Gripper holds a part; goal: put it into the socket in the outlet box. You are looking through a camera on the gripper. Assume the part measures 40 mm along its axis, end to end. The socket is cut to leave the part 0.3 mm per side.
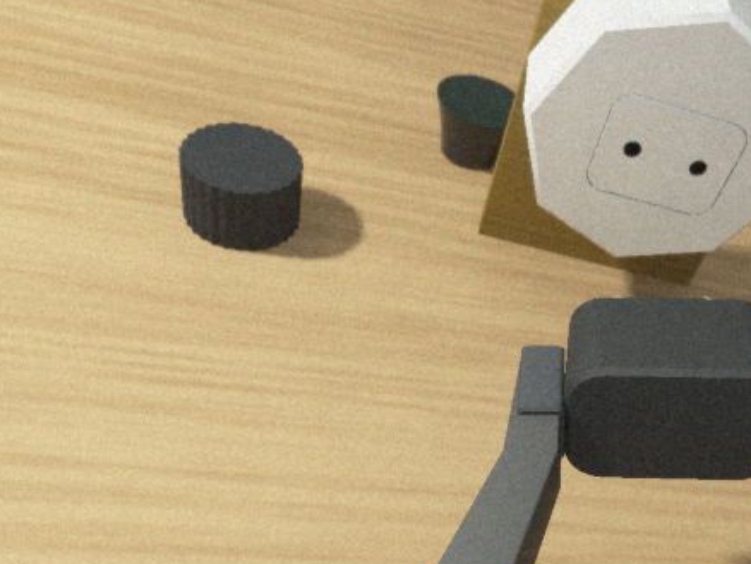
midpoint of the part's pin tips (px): [661, 304]
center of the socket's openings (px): [665, 158]
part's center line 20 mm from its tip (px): [666, 360]
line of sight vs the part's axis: 33°

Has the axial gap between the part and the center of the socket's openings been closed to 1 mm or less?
no
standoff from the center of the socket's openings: 57.4 mm
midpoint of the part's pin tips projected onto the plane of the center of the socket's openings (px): [646, 154]

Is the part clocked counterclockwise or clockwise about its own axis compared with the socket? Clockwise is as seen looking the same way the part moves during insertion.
counterclockwise

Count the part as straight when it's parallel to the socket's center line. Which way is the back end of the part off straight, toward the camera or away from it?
Toward the camera, by 11°.

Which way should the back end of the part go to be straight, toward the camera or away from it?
Away from the camera, by 11°.

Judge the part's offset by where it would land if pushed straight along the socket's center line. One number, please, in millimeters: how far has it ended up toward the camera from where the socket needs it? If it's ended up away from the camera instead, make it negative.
+2.2 mm
